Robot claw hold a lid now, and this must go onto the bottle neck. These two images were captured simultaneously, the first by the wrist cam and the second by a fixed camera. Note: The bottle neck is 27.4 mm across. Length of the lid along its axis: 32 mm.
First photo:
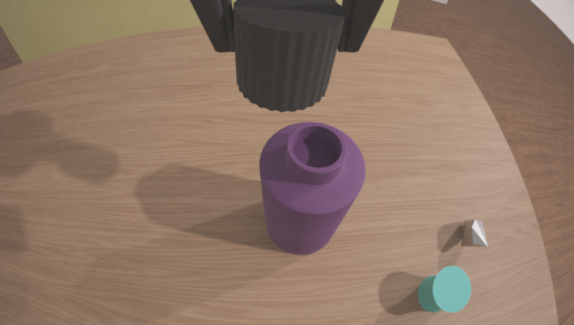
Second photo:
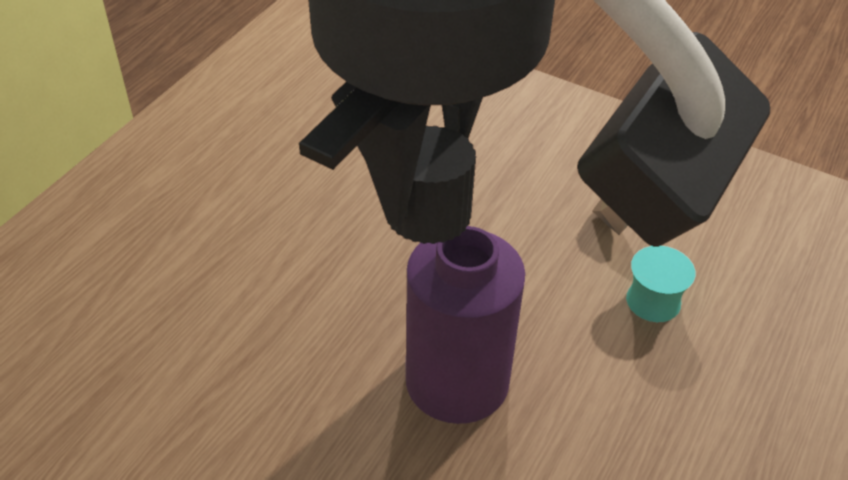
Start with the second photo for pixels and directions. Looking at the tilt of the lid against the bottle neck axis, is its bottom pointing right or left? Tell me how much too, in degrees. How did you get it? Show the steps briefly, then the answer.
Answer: Bottom at [428, 214]
30 mm back along its center line: [430, 156]
If it were straight, that would be at [430, 159]
The difference has a component of 0.3 px right
At about 2.61 px/mm, that's 0.3 / 2.61 = 0.1 mm
Its upper end leans asin(0.1 / 30) = 0° that way
Answer: 0°
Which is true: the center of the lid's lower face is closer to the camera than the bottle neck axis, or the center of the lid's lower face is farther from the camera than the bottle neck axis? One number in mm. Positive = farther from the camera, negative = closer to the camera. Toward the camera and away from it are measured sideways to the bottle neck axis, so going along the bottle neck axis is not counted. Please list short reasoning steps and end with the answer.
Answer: The second photo: bottom at [428, 214], bottle neck at [467, 247]
The first photo: bottom at [282, 79], bottle neck at [317, 145]
Let g be the gap along the axis, d the offset away from the second photo's camera, and s the offset to the right in the second photo
s ≈ -17.3 mm
In the second photo it looks 12.5 mm out along the axis: 0.68 g + 0.74 d + 0.02 s = 12.5
In the first photo it looks -18.1 mm across the axis (right is positive): 0.75 d + 0.67 s = -18.1
Solving: g = 28.3 mm, d = -8.7 mm
Answer: -8.7
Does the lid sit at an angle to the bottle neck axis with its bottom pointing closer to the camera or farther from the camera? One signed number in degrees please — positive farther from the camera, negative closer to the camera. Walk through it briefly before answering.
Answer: If it were straight, the lid would be seen about 44° from end-on
It's seen about 48° from end-on
Its upper end leans 48 - 44 = 4° farther from the camera, so its bottom points closer to the camera
Answer: -4
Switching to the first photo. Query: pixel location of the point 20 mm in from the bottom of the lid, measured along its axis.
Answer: [286, 35]
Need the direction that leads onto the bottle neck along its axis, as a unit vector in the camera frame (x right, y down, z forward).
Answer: [-0.03, 0.52, 0.85]
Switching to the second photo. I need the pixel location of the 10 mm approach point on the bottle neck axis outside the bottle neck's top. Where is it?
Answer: [468, 232]
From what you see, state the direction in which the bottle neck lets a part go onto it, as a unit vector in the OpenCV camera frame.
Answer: [-0.02, 0.68, 0.73]
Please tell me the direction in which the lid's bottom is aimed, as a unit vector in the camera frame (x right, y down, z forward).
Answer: [-0.03, 0.72, 0.69]
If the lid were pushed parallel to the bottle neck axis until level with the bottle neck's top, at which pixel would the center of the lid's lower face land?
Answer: [426, 260]
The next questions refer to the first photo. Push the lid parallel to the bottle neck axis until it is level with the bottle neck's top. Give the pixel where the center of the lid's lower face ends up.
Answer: [281, 125]
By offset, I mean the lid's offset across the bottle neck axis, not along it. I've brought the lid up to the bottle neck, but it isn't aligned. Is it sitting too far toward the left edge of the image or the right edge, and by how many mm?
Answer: The left edge, 17.1 mm
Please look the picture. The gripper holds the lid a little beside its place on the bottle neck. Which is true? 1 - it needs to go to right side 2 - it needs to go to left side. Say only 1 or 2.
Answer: 1
